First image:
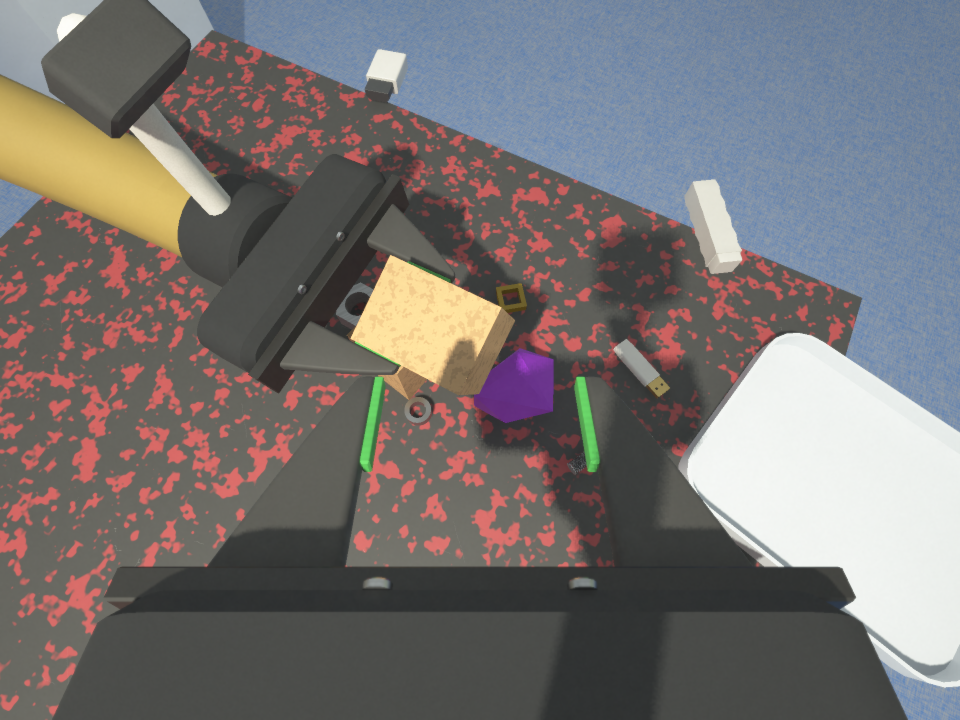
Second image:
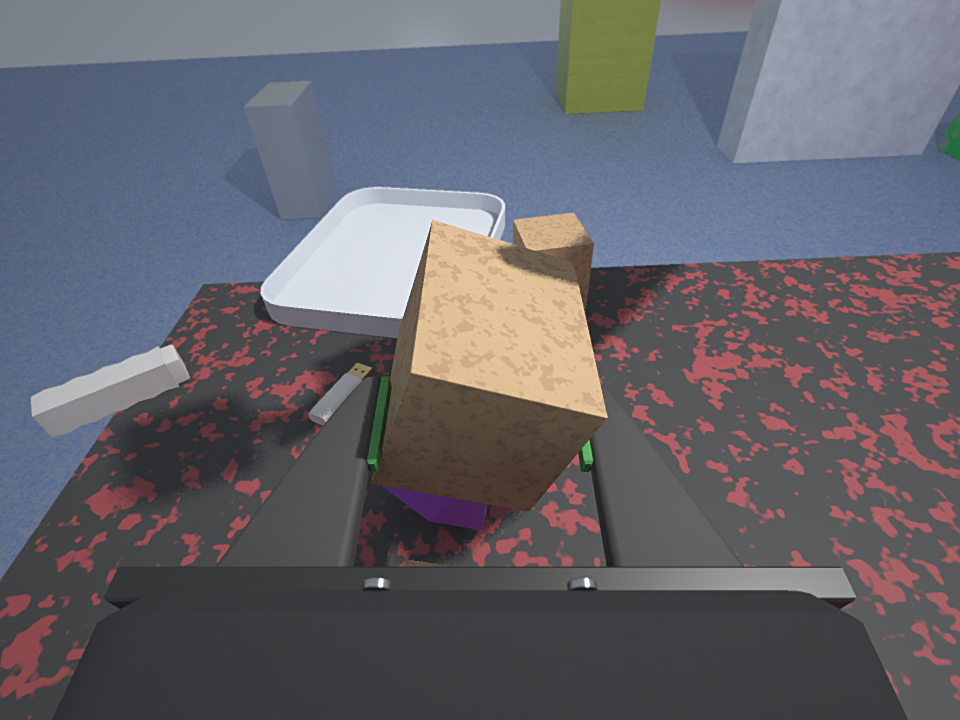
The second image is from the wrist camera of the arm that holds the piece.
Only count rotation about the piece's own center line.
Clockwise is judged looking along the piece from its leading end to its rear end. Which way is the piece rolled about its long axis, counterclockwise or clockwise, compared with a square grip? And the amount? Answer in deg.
18.8° counterclockwise

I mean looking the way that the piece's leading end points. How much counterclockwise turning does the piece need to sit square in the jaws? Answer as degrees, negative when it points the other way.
+18.8

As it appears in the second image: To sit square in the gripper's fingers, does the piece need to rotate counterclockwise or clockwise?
Counterclockwise

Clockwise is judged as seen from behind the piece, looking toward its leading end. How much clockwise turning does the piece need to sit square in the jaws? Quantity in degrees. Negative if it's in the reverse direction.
-18.8
